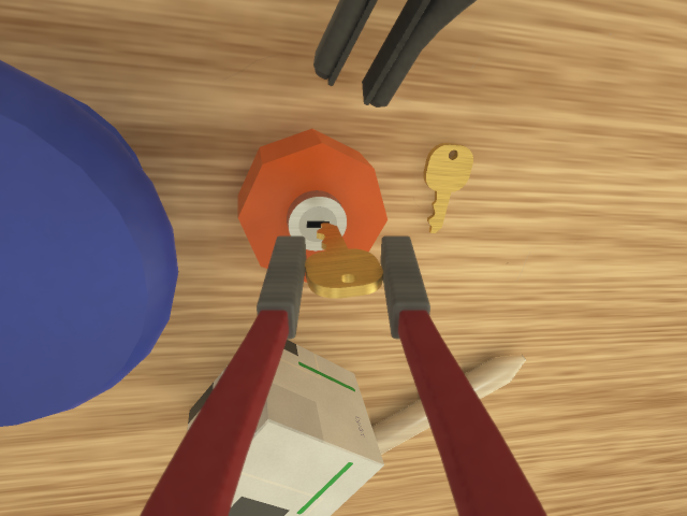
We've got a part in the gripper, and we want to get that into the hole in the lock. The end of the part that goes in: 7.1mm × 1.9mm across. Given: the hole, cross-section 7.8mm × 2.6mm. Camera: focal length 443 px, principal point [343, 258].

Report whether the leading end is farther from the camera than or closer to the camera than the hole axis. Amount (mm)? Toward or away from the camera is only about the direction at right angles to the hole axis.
Closer, 4.1 mm
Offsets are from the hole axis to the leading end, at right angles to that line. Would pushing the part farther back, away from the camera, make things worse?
No
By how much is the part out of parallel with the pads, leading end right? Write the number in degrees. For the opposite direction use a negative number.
-12
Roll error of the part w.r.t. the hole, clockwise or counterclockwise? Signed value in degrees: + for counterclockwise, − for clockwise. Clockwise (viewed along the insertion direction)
+6
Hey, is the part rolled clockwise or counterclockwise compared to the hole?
Counterclockwise
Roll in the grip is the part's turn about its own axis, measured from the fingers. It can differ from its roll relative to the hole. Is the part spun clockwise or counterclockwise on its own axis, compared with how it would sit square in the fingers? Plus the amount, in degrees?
0 degrees
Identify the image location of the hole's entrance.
[318, 224]
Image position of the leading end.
[324, 225]
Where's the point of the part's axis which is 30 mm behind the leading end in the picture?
[344, 274]
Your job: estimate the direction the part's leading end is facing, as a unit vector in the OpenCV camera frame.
[-0.21, -0.47, 0.85]
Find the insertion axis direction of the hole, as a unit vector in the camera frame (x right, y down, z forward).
[-0.21, -0.47, 0.85]
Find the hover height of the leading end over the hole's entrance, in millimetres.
11.0 mm
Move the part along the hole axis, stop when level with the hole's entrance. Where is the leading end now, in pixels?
[318, 212]
